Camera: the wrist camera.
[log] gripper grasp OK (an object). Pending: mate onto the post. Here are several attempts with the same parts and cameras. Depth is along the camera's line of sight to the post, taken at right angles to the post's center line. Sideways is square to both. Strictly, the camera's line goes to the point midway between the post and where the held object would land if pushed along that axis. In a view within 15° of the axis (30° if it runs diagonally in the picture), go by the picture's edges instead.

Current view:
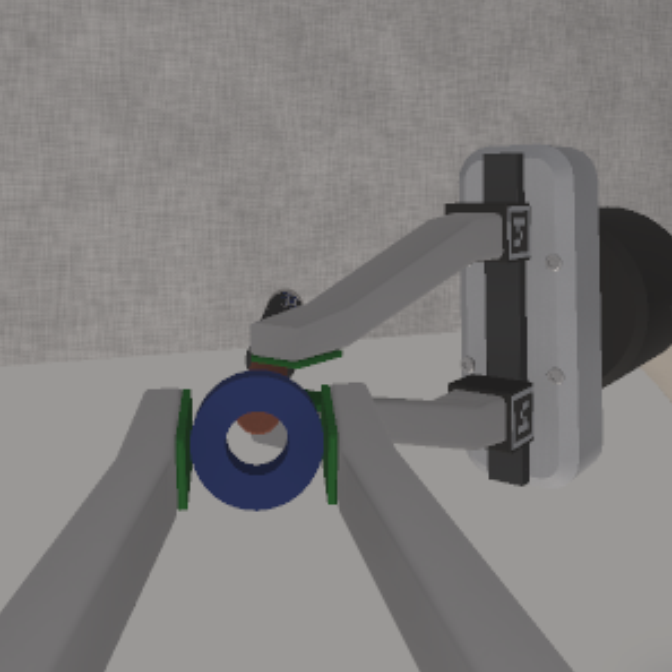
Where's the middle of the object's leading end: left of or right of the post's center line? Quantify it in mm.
0.8 mm right
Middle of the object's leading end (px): [257, 433]
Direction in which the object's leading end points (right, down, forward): [-0.07, 0.02, 1.00]

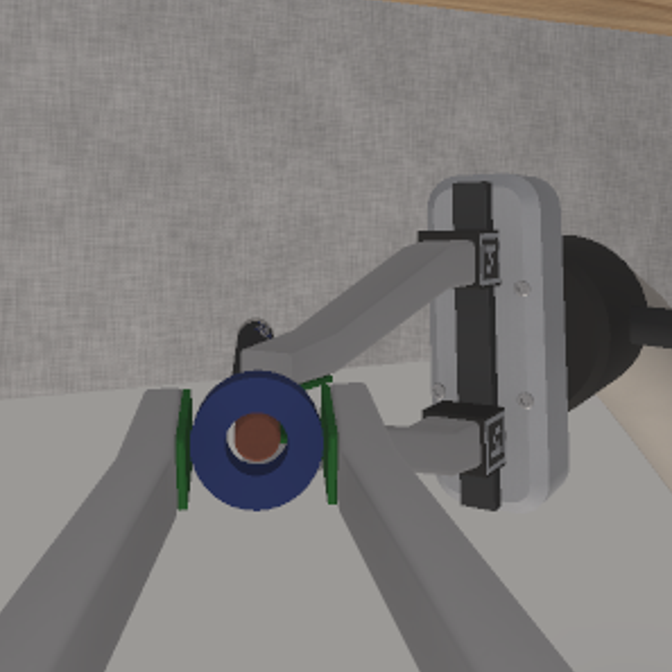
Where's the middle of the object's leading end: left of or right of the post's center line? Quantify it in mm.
0.0 mm
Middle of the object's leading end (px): [257, 433]
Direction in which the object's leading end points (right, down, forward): [-0.04, -0.01, 1.00]

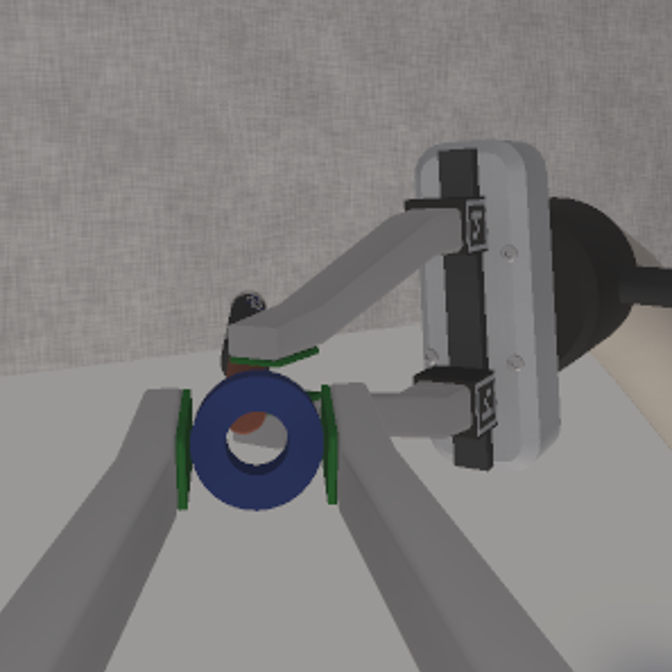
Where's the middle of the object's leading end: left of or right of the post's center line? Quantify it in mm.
2.4 mm right
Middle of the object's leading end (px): [257, 433]
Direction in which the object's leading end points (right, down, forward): [-0.07, 0.02, 1.00]

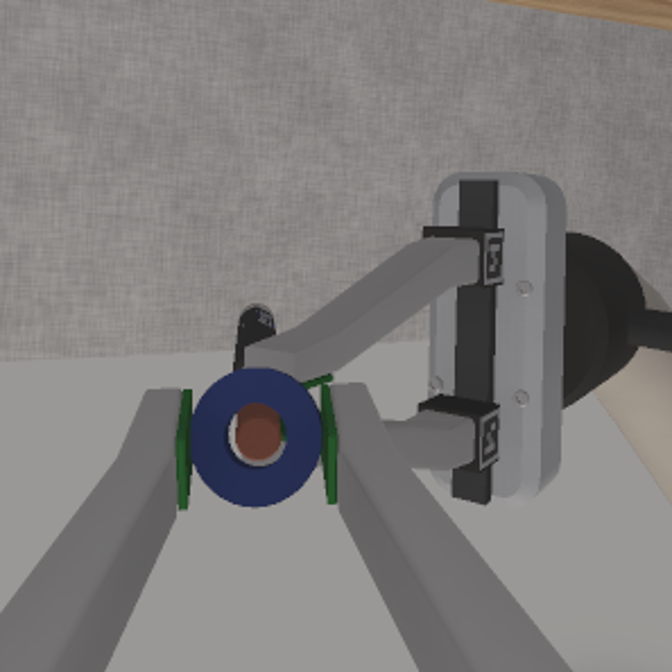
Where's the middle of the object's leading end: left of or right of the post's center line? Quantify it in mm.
0.2 mm right
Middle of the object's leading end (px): [259, 433]
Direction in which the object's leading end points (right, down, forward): [0.07, 0.23, 0.97]

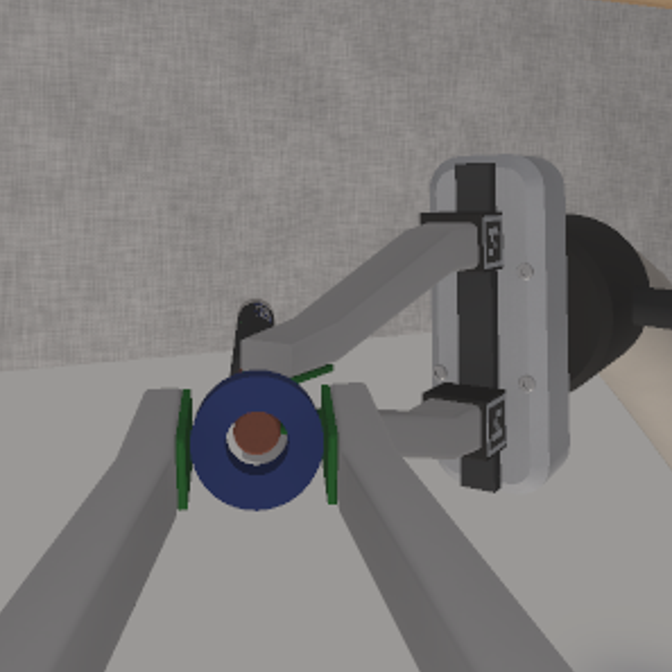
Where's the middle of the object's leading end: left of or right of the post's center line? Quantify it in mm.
0.0 mm
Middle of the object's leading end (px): [257, 433]
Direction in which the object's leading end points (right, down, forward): [-0.07, 0.02, 1.00]

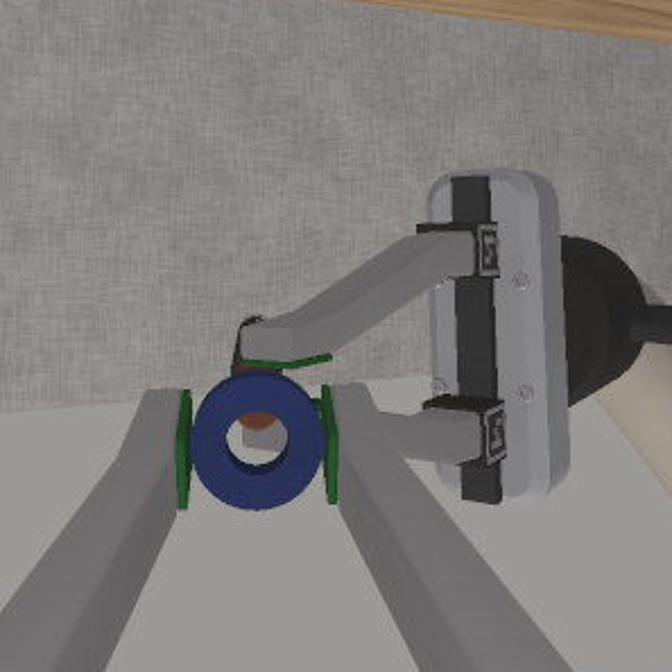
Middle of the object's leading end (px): [257, 433]
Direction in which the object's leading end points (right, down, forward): [-0.07, 0.02, 1.00]

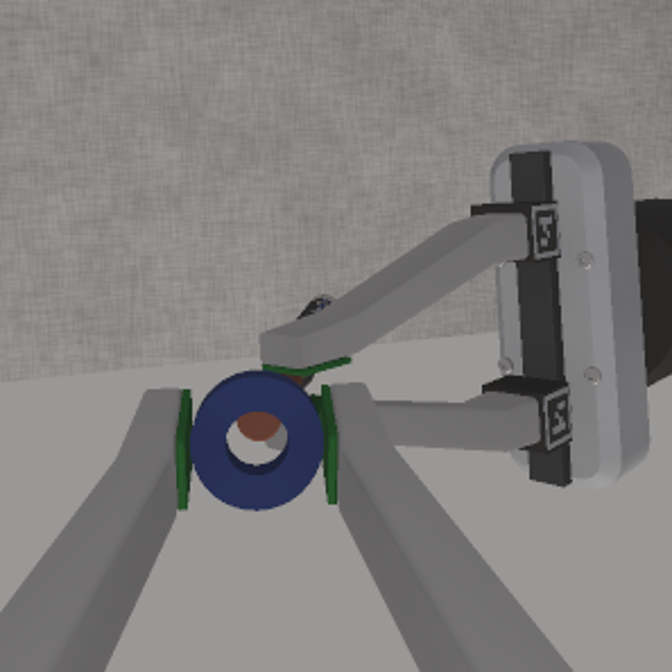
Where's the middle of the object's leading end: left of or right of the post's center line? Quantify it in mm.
1.2 mm right
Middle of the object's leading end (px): [257, 433]
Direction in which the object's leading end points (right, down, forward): [-0.07, 0.02, 1.00]

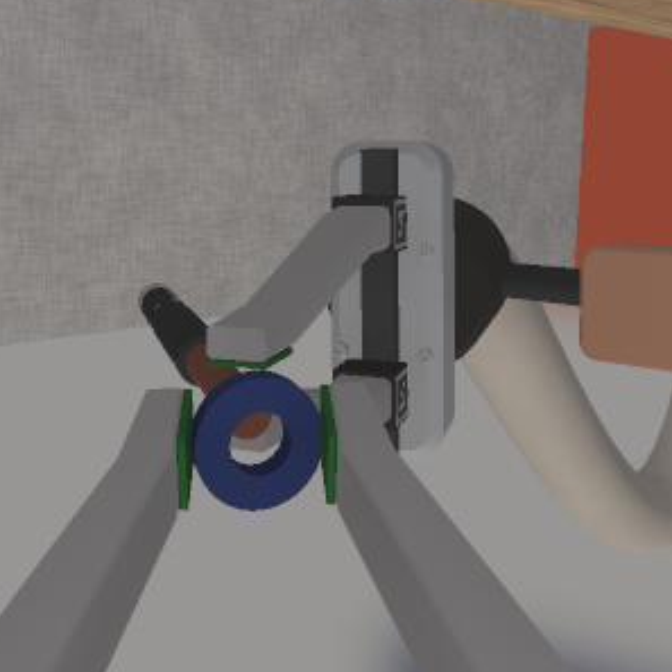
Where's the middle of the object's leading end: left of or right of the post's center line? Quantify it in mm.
0.2 mm right
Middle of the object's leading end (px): [253, 433]
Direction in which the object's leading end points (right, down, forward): [-0.30, -0.01, 0.95]
